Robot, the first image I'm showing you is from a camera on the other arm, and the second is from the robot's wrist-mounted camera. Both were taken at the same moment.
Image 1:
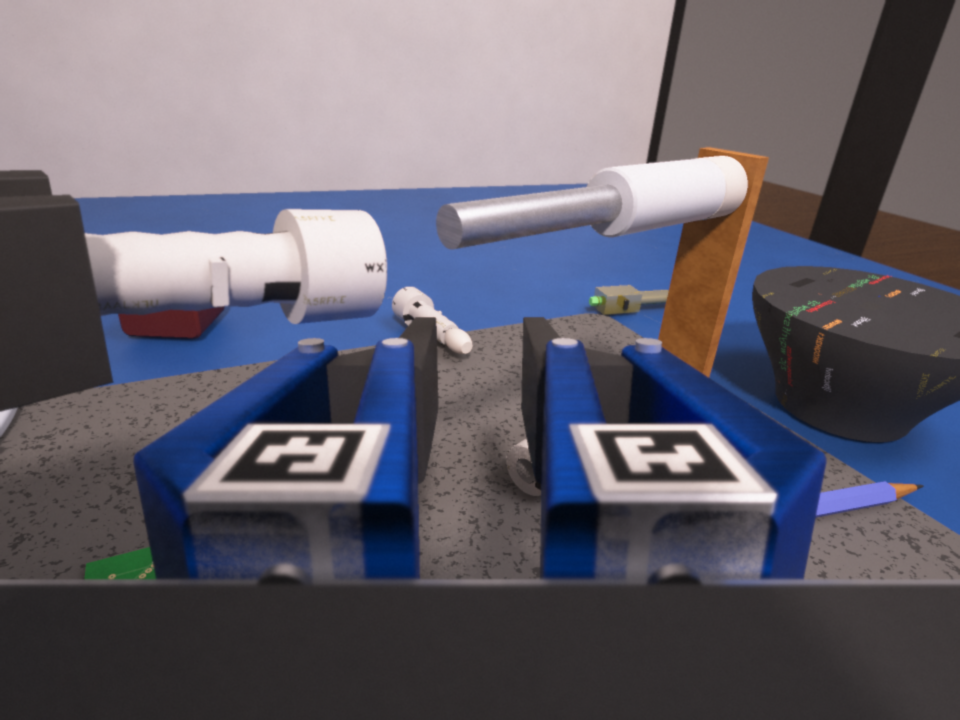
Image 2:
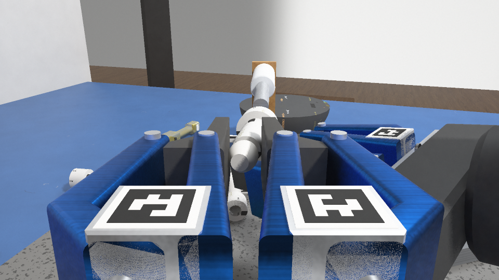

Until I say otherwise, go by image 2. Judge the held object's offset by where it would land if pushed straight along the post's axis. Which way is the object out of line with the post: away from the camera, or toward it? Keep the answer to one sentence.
It is out of line away from the camera.
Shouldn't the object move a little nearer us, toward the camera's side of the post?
Yes
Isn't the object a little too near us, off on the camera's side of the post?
No
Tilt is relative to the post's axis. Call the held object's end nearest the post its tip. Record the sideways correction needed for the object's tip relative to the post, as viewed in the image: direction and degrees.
Left, 5°
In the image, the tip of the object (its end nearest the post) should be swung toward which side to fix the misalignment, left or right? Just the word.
left
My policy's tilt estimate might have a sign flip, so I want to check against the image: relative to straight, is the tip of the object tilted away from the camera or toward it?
The tip is tilted away from the camera.
